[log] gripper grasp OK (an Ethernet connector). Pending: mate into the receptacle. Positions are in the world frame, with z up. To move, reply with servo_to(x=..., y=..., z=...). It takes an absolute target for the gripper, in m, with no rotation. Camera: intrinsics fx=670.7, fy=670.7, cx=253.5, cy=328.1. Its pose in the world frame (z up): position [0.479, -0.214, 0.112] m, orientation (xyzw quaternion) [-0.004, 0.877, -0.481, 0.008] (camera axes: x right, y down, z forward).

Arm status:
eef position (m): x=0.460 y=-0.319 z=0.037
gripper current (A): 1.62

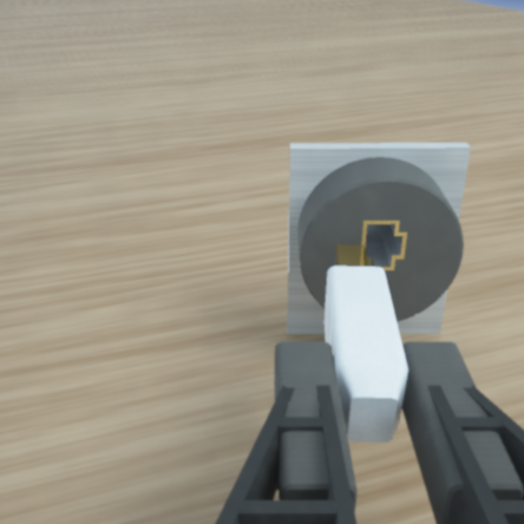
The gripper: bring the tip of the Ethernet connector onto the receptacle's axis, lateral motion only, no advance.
servo_to(x=0.451, y=-0.319, z=0.038)
